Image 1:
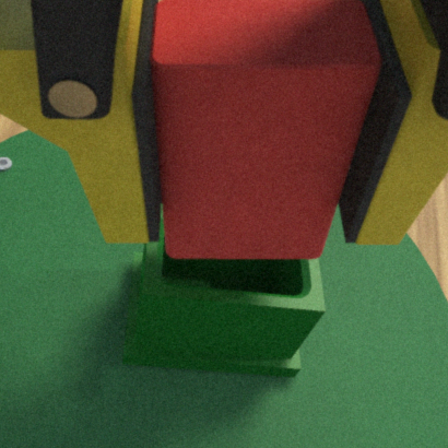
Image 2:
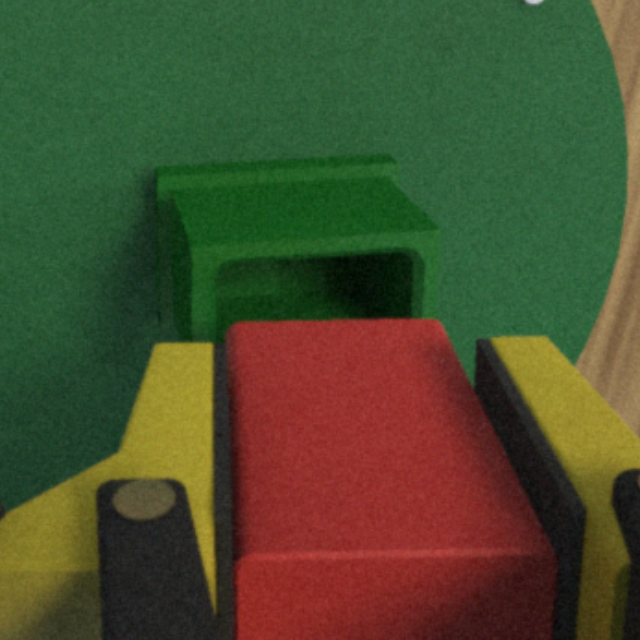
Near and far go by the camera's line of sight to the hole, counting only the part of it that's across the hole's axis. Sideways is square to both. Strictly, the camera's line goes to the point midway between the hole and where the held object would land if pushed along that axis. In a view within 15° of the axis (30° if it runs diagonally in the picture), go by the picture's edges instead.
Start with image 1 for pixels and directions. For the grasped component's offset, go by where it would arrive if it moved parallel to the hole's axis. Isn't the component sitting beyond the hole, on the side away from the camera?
No
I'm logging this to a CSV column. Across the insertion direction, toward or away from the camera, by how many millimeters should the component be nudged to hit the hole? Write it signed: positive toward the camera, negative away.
-2.1
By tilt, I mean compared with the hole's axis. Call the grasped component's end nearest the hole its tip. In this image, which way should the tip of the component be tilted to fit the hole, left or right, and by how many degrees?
Left, 8 degrees
